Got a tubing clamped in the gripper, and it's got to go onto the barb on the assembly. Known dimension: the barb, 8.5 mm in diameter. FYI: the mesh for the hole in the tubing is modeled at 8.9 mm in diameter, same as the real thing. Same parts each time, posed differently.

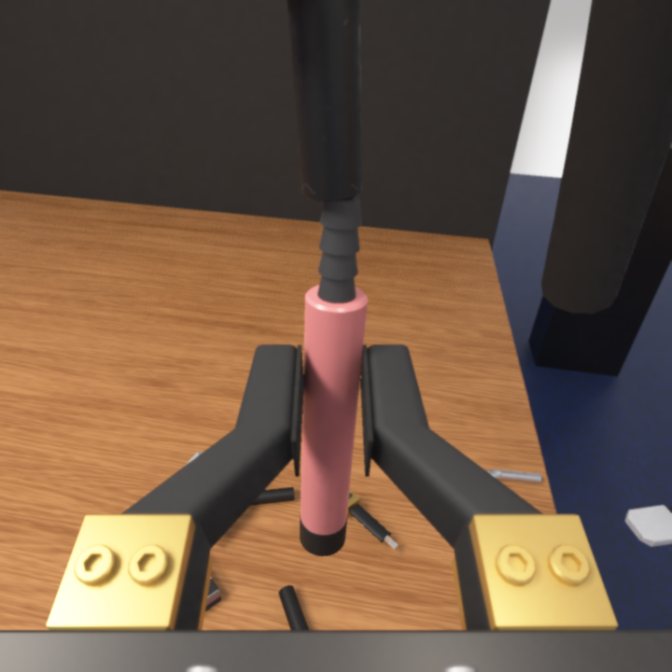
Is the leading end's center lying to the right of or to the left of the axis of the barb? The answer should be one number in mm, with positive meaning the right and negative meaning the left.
-2.1
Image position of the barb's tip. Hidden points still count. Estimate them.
[342, 197]
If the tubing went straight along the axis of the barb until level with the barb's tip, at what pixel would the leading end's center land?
[331, 198]
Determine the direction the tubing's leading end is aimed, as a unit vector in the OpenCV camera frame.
[0.05, 0.83, 0.55]

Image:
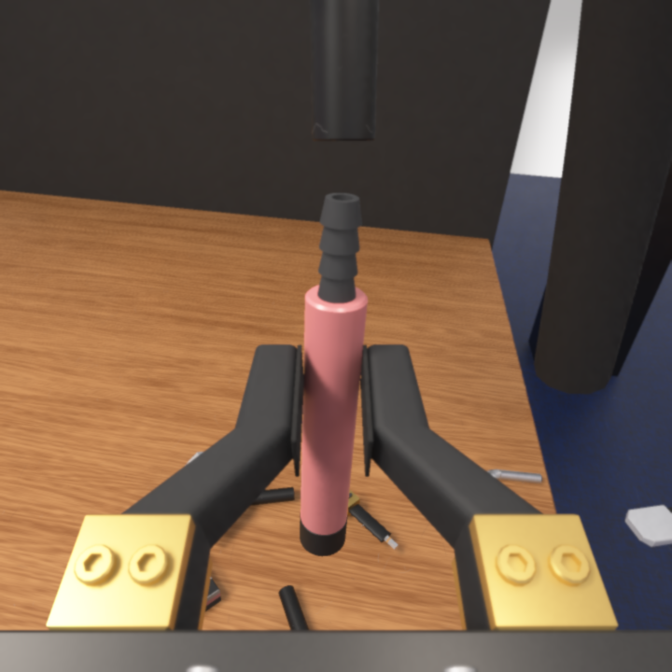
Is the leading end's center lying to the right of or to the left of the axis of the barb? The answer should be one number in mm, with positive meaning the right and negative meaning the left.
-0.4
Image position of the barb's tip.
[342, 197]
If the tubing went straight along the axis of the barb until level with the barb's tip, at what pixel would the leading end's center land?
[340, 199]
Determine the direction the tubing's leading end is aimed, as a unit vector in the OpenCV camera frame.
[0.00, 0.92, 0.38]

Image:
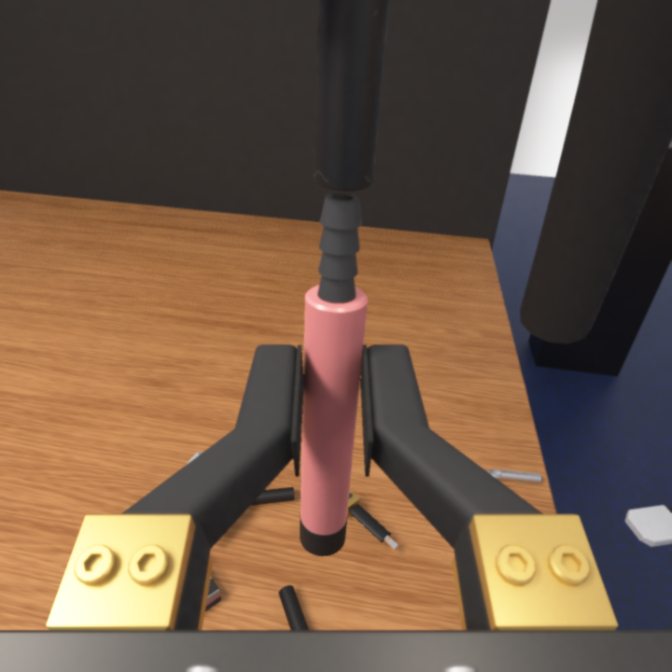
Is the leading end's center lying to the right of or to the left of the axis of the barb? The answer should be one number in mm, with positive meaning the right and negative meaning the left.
0.0
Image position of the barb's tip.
[342, 197]
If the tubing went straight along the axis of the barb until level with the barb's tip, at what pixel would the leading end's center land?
[342, 197]
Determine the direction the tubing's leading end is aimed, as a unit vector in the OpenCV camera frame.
[-0.05, 0.85, 0.53]

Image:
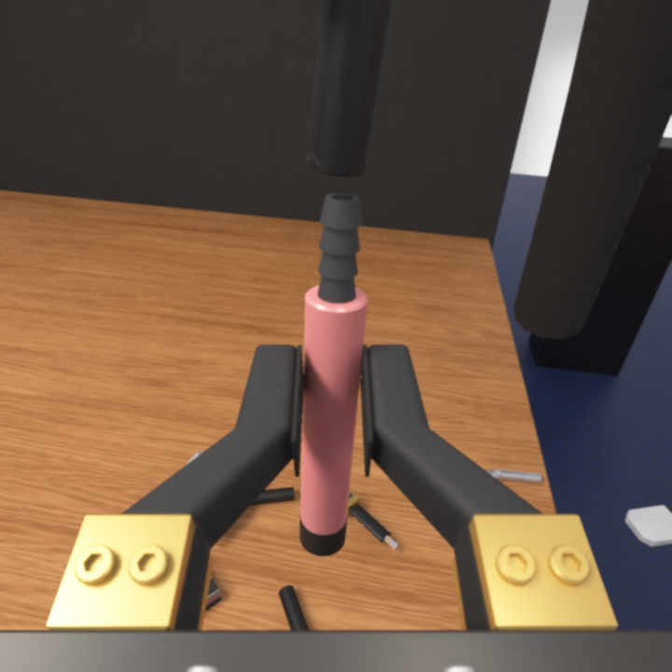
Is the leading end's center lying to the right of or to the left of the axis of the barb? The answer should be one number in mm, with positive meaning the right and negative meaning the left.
-1.7
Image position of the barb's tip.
[342, 197]
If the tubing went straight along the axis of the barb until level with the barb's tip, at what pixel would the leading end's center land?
[334, 195]
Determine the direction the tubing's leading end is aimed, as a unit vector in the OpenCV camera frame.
[-0.14, 0.83, 0.54]

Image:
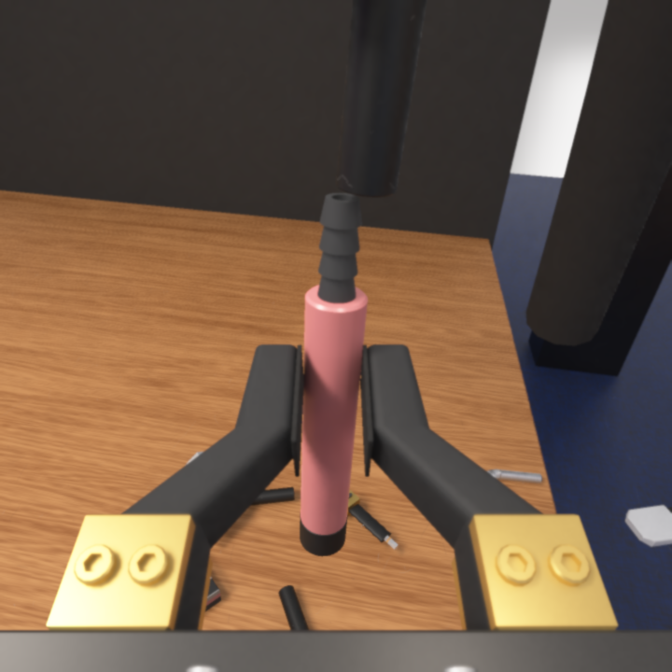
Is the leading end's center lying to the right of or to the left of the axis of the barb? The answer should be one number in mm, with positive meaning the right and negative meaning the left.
+4.4
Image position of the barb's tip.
[342, 197]
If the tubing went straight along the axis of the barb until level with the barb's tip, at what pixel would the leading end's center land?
[364, 201]
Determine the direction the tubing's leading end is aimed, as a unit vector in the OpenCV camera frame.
[-0.09, 0.83, 0.55]

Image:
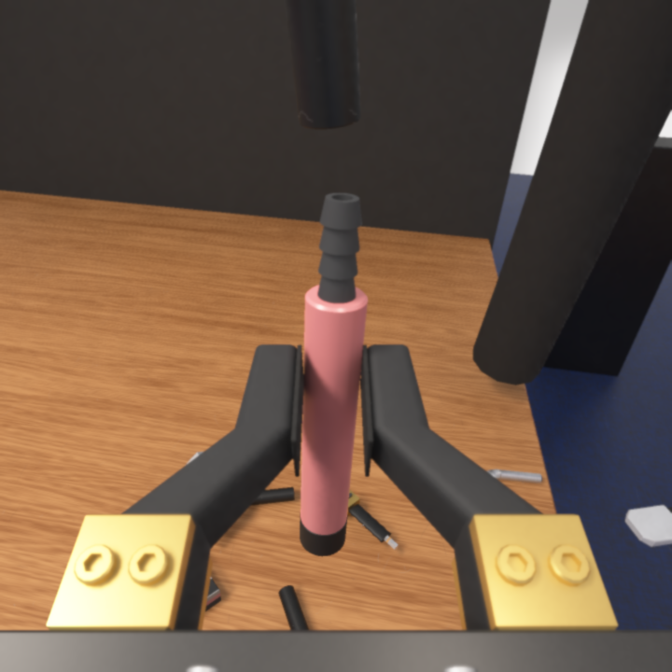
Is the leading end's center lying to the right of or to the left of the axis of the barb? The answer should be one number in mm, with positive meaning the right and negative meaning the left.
-3.1
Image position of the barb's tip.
[342, 197]
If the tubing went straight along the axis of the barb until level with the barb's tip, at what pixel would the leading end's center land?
[327, 193]
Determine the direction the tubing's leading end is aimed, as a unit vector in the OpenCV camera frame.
[0.09, 0.78, 0.62]

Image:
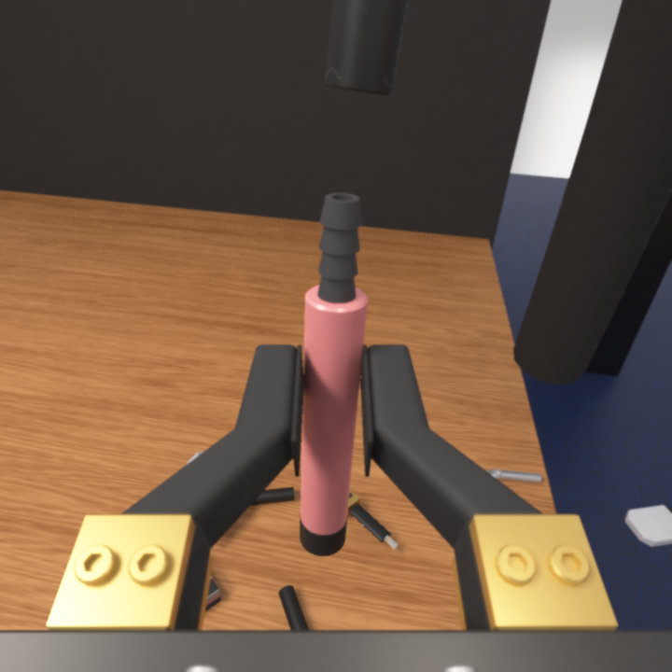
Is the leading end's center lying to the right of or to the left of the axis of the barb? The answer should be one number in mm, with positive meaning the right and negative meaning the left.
+1.6
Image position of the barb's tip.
[342, 197]
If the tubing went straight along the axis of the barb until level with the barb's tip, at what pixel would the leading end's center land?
[350, 203]
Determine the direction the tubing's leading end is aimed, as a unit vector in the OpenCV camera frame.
[-0.13, 0.88, 0.46]

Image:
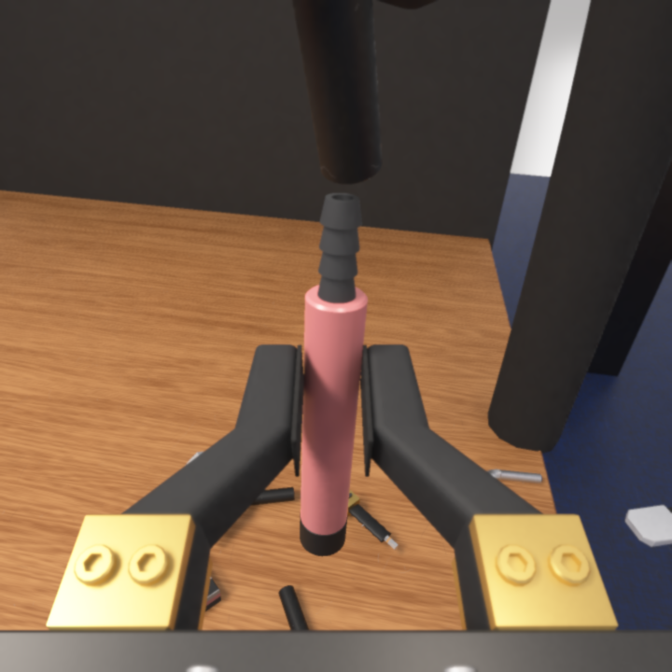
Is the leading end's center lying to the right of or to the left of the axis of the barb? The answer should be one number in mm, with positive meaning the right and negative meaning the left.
+1.4
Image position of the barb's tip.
[342, 197]
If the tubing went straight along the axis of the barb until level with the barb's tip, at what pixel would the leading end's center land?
[349, 199]
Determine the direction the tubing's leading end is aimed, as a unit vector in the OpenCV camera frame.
[0.13, 0.60, 0.79]
